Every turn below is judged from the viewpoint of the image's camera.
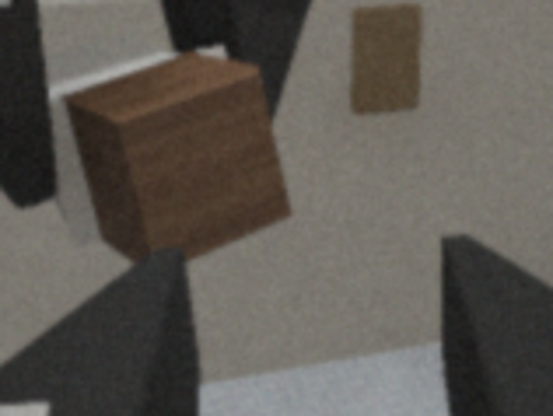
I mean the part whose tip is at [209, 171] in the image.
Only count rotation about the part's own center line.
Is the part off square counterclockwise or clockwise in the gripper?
counterclockwise

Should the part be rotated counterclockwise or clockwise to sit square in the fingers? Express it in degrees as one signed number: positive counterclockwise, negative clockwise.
-12
